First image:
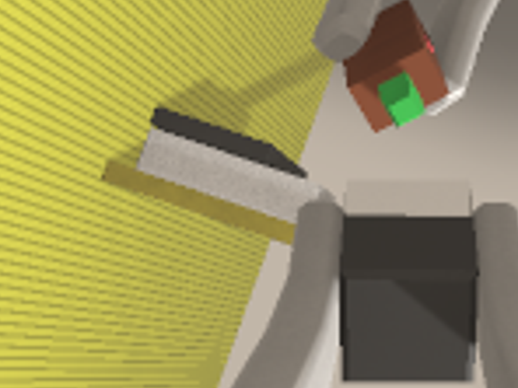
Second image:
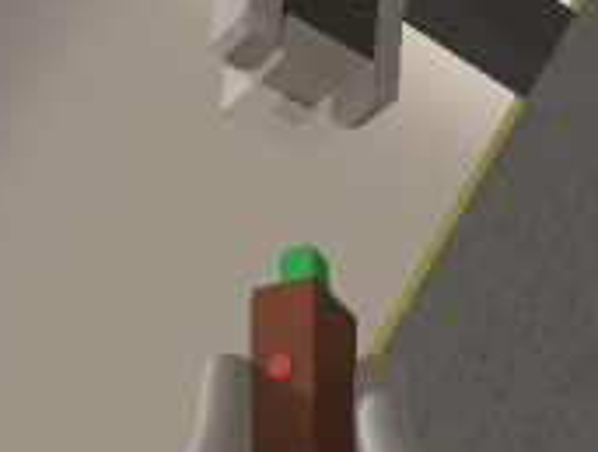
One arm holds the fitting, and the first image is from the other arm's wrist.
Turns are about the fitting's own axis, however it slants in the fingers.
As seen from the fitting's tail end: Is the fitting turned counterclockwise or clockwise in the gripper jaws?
counterclockwise
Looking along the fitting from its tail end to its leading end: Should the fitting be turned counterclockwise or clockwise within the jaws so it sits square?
clockwise
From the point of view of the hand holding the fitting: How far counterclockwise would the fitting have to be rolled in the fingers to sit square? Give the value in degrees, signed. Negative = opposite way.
-26
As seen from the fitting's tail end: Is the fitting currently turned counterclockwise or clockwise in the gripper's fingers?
counterclockwise
